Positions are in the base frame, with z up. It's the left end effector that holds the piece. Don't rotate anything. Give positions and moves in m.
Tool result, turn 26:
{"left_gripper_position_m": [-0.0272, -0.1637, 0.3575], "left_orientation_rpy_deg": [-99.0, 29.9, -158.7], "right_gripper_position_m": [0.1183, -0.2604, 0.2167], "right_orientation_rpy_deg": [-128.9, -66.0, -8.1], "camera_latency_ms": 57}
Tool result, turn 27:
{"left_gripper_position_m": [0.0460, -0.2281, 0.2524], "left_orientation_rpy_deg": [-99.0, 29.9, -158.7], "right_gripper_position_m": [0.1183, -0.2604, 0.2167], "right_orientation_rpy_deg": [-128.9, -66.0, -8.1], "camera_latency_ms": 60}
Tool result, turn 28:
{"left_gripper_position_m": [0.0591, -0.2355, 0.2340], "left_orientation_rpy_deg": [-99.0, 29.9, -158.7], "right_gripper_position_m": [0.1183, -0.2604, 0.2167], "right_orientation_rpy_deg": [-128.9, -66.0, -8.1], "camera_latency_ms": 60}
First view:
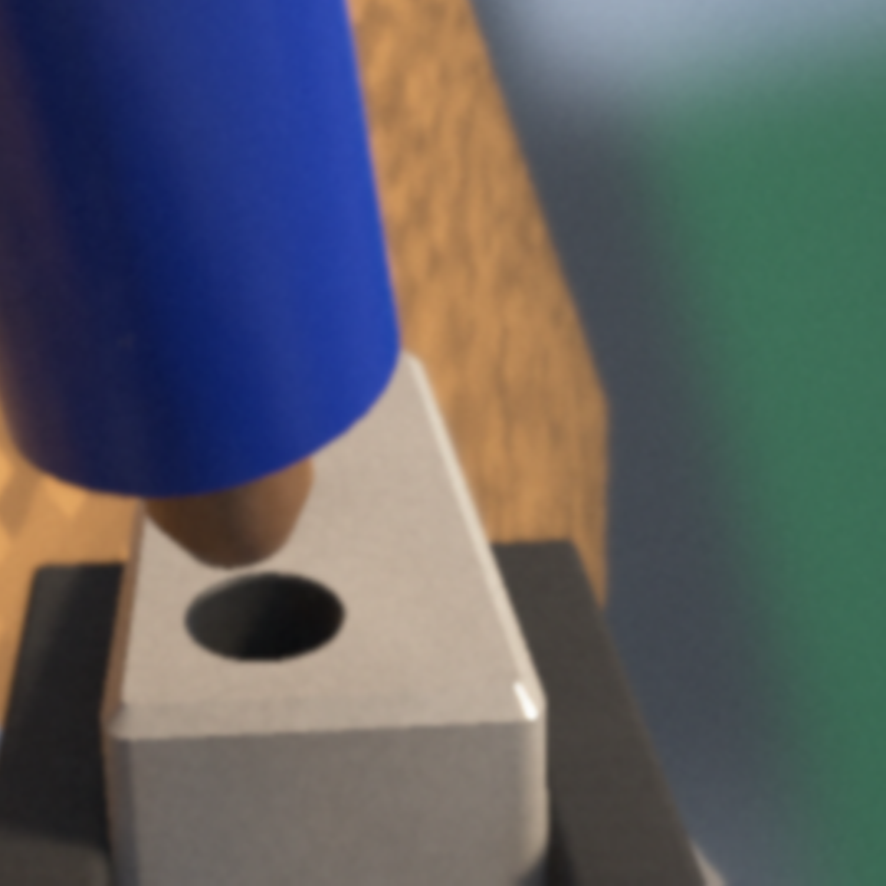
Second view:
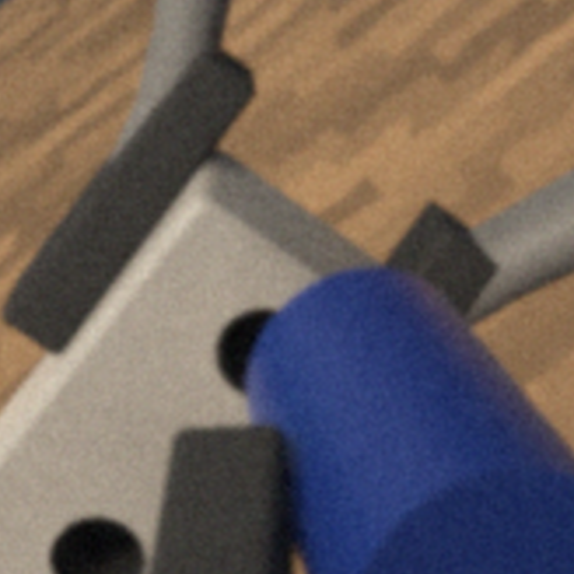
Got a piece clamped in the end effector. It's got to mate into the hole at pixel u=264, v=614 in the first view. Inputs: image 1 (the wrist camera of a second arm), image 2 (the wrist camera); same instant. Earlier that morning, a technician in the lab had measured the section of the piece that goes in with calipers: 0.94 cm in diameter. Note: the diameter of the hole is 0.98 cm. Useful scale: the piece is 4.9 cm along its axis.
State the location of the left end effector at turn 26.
[-0.0272, -0.1637, 0.3575]
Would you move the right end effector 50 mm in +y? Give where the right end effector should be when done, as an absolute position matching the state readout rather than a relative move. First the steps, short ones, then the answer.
Now at [0.1183, -0.2604, 0.2167]
Move by [0.0000, 0.0500, 0.0000]
x: 0.1183 + 0.0000 = 0.1183
y: -0.2604 + 0.0500 = -0.2104
z: 0.2167 + 0.0000 = 0.2167
So: [0.1183, -0.2104, 0.2167]
